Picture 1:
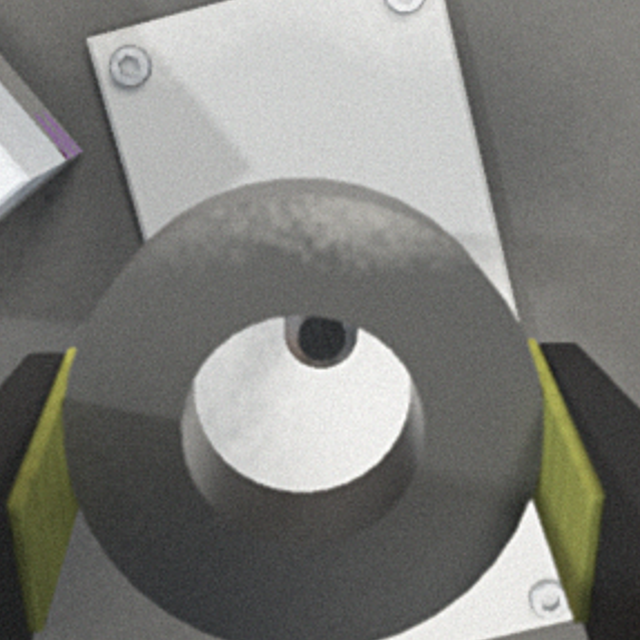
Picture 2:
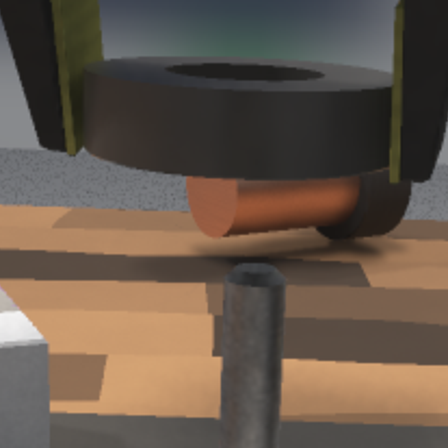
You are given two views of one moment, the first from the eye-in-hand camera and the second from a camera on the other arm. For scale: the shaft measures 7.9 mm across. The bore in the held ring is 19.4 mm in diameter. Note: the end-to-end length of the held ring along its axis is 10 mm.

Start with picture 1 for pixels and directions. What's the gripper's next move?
It's lined up and straight, so push it straight on.
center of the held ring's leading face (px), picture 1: (301, 389)
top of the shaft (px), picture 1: (321, 337)
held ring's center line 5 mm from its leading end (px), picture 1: (302, 410)
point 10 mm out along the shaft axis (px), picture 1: (324, 370)
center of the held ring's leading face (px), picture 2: (242, 151)
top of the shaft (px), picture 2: (255, 267)
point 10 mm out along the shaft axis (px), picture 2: (258, 189)
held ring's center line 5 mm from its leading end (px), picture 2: (244, 110)
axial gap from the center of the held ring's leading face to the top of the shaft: 15 mm
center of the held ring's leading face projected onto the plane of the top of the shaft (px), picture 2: (238, 266)
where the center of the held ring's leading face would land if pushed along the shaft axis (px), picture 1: (300, 339)
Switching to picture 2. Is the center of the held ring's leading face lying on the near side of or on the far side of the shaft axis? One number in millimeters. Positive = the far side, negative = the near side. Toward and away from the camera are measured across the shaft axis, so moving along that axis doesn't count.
0
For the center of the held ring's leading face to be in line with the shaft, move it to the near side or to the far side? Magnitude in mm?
0 mm
